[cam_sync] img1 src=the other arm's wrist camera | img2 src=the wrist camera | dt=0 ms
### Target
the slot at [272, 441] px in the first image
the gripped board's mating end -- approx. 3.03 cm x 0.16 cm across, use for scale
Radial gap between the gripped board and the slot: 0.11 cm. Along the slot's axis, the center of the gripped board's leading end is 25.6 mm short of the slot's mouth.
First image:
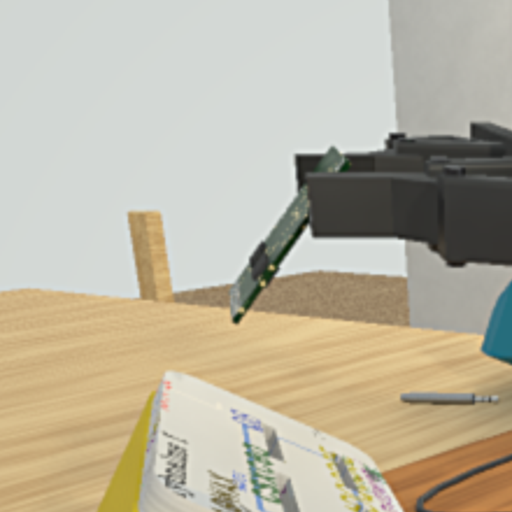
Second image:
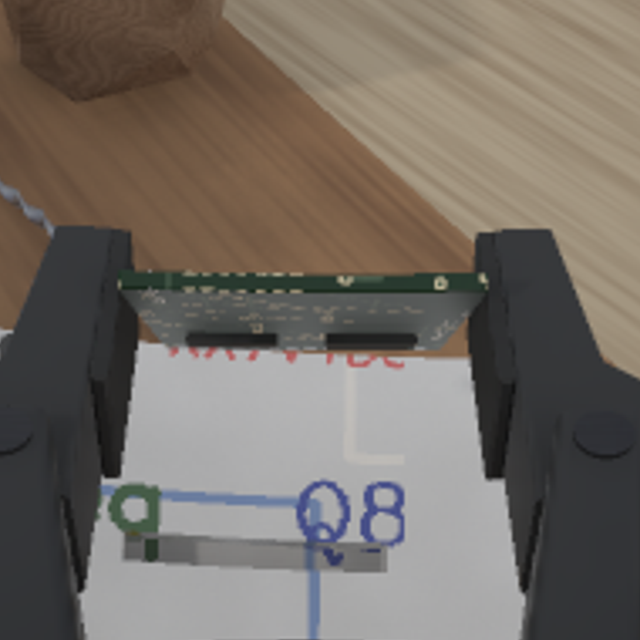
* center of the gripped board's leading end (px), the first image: [232, 307]
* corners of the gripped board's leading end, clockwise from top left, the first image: [229, 290], [234, 294], [237, 325], [230, 321]
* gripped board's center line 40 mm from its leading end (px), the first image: [332, 167]
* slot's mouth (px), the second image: [256, 553]
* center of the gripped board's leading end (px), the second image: [303, 343]
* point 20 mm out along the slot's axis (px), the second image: [268, 532]
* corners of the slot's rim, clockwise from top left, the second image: [123, 530], [388, 543], [388, 572], [121, 560]
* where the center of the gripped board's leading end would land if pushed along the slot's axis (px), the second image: [282, 396]
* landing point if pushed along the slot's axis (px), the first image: [188, 404]
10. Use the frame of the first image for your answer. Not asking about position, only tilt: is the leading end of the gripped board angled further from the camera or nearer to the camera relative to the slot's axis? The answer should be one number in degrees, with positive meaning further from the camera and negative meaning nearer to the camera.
+4
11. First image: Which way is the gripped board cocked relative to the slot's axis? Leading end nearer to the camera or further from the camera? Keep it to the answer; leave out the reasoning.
further
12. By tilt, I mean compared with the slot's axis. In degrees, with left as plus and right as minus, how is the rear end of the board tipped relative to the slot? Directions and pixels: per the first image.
-10°
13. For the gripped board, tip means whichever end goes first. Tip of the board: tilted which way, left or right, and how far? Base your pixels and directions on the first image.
10° to the left
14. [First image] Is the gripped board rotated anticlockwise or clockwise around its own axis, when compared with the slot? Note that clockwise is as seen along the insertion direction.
anticlockwise
